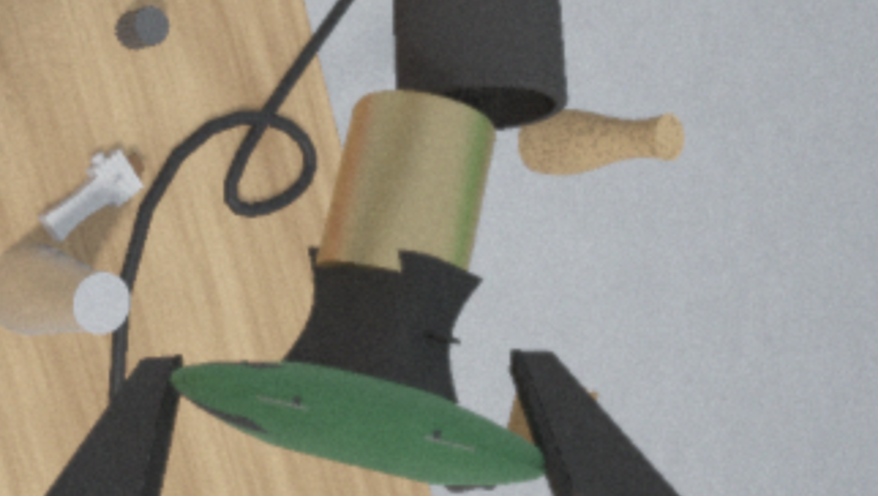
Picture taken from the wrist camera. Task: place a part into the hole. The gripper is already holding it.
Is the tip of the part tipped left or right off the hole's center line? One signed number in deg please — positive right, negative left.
14

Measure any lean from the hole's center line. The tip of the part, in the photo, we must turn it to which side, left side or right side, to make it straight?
left

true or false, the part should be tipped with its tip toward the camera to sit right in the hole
true

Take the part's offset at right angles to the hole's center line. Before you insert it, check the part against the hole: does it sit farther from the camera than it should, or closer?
Closer

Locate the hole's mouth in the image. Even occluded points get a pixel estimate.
(481, 110)

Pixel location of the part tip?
(425, 117)

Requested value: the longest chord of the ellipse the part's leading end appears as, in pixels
138

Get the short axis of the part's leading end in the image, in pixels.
44

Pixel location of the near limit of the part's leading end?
(423, 93)

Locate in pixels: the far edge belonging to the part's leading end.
(427, 139)

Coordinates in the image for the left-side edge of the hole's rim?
(407, 114)

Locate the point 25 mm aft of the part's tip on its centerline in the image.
(392, 266)

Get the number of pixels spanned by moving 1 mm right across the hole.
5.9
